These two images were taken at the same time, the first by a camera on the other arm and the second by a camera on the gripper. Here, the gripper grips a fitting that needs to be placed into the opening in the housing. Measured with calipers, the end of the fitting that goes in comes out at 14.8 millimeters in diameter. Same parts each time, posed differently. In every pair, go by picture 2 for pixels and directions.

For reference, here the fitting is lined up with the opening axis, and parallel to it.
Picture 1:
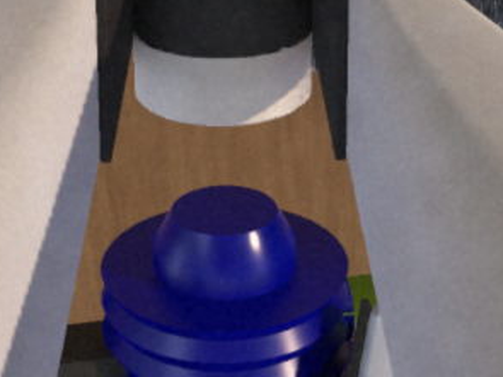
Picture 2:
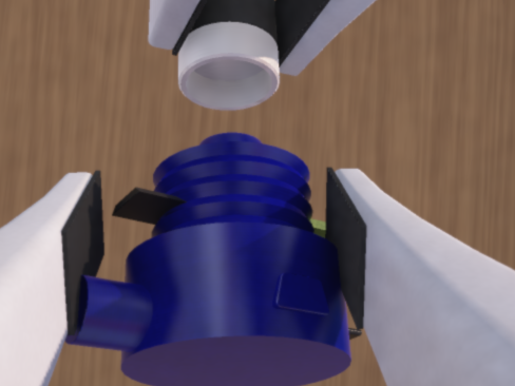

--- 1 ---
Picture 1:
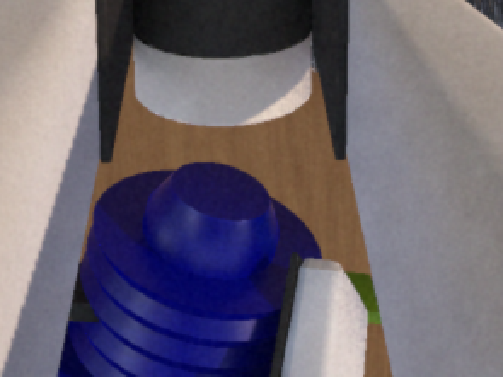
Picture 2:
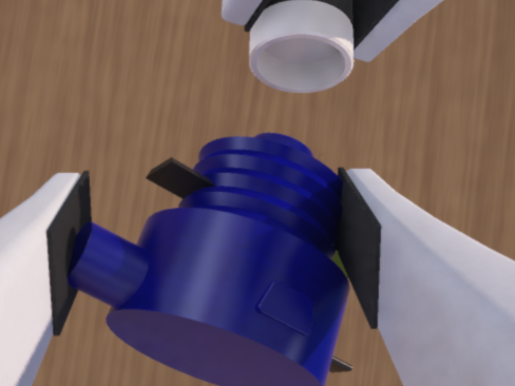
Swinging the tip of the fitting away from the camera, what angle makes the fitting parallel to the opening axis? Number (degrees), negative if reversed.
-1
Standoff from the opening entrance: 13.8 mm

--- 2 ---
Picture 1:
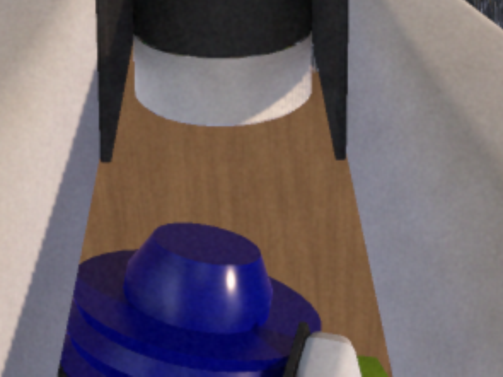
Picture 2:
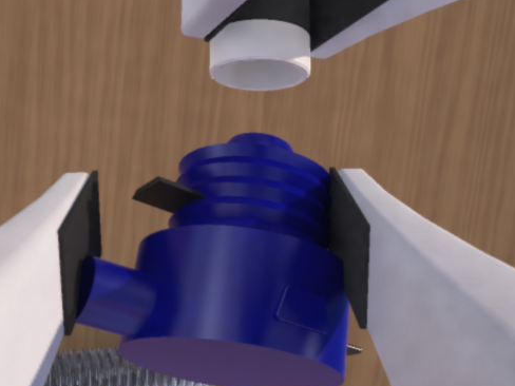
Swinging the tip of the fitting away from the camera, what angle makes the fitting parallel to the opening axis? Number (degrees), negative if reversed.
-13
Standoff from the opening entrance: 14.4 mm
